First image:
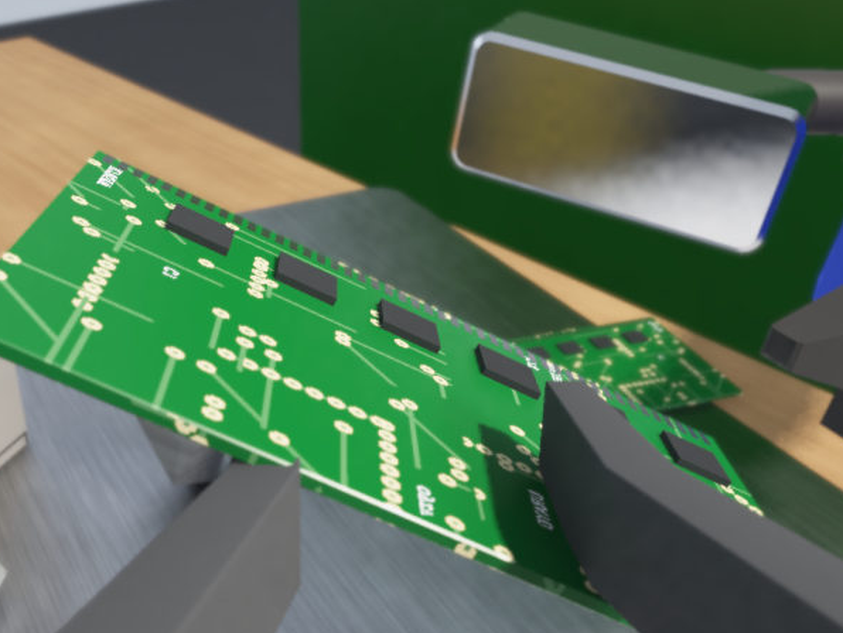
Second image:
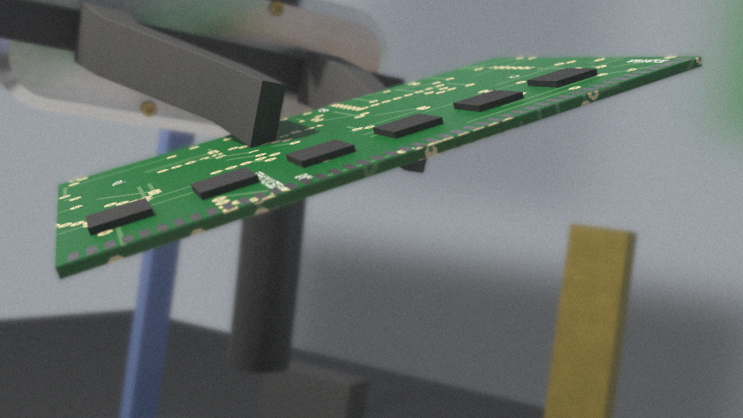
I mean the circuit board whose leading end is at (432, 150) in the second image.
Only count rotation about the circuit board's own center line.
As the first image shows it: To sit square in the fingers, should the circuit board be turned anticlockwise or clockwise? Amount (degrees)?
Anticlockwise, 25 degrees
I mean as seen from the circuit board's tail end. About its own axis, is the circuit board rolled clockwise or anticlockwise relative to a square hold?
Clockwise
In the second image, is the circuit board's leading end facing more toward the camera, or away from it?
Toward
